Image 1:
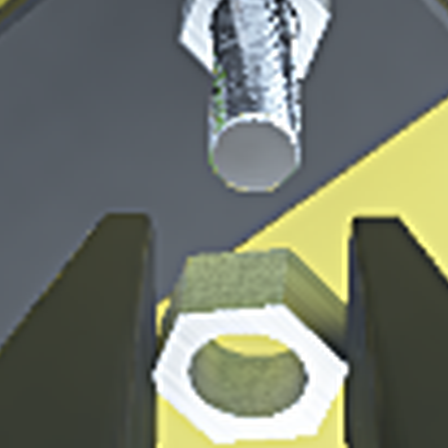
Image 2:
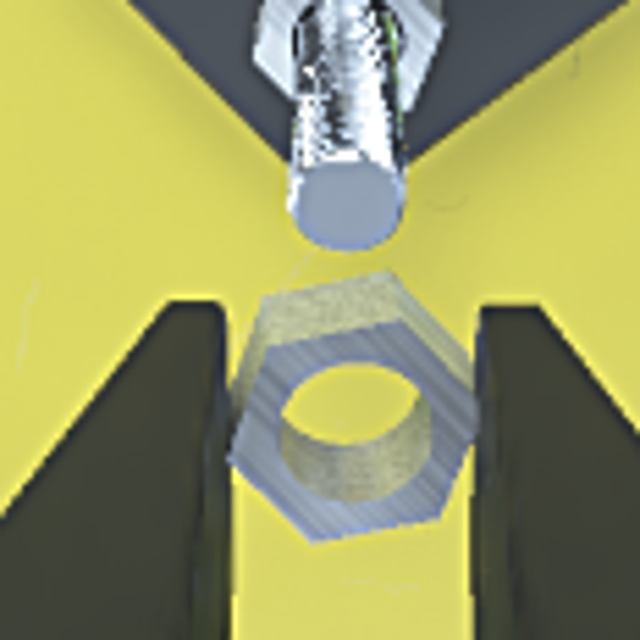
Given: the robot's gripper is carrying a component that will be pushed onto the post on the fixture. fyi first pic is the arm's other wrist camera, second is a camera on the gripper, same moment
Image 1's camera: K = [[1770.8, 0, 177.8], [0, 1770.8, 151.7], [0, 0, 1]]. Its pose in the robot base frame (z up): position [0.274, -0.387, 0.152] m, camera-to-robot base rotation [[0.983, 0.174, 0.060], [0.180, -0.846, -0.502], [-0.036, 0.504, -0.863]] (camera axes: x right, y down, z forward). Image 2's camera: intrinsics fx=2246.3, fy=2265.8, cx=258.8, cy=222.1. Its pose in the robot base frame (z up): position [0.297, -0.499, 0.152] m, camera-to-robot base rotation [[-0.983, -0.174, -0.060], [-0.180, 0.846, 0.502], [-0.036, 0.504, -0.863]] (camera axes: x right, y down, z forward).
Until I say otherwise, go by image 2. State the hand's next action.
Swing the component's rear end 4.4° left and 6.9° to the far side, pivoting on its leading end. Move the component 0.7 mm to the far side. Then push it straight on.
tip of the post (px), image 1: (254, 155)
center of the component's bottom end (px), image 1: (255, 313)
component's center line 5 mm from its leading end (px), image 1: (248, 375)
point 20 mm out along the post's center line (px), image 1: (255, 340)
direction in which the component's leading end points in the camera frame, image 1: [0.11, -0.60, 0.79]
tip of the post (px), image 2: (347, 205)
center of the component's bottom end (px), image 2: (346, 377)
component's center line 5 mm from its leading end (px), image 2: (355, 433)
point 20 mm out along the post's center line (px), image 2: (346, 440)
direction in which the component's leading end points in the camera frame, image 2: [-0.04, -0.40, 0.92]
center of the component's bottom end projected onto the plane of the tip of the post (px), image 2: (347, 192)
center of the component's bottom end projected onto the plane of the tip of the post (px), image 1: (254, 165)
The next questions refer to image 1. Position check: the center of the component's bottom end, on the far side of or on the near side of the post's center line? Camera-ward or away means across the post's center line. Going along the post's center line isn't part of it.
far side
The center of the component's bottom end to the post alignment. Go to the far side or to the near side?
near side
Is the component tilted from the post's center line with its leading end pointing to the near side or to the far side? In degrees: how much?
6.8° to the near side
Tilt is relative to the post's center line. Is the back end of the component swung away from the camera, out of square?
Yes
